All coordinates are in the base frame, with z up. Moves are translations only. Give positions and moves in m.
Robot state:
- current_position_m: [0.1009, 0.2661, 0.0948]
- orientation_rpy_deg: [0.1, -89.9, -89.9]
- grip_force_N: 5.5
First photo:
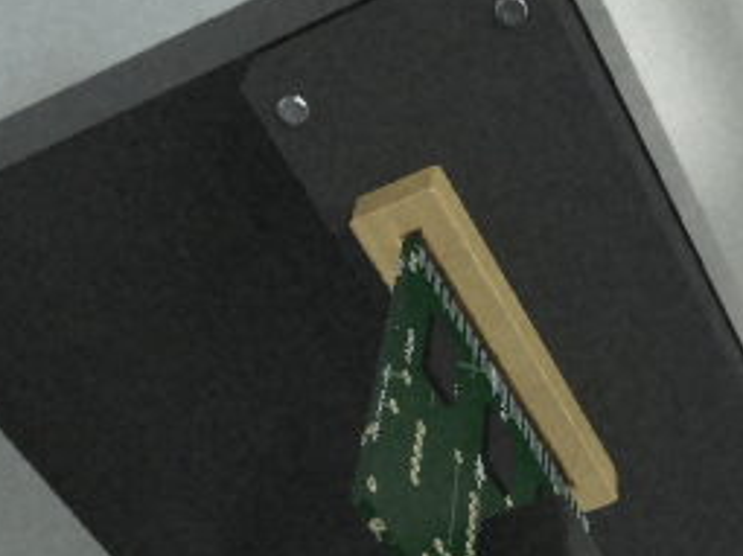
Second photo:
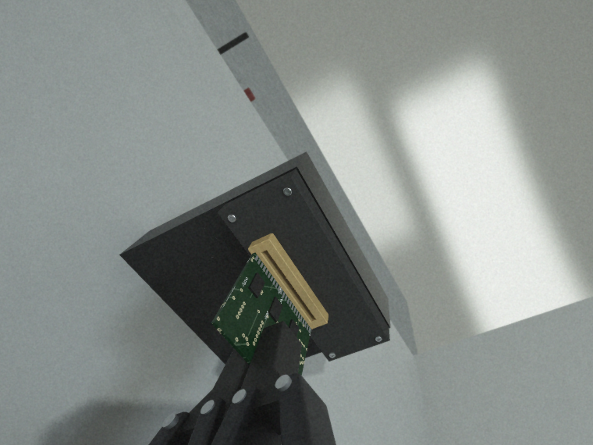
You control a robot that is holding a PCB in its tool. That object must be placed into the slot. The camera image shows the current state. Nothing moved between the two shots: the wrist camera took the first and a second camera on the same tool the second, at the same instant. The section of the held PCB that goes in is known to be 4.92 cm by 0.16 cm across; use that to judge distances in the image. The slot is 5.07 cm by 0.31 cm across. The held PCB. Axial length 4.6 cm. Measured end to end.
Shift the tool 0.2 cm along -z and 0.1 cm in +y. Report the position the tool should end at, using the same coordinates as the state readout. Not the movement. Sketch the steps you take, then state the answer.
Now at [0.1009, 0.2661, 0.0948]
Move by [0.0000, 0.0010, -0.0020]
x: 0.1009 + 0.0000 = 0.1009
y: 0.2661 + 0.0010 = 0.2671
z: 0.0948 - 0.0020 = 0.0928
Answer: [0.1009, 0.2671, 0.0928]
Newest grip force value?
5.5 N
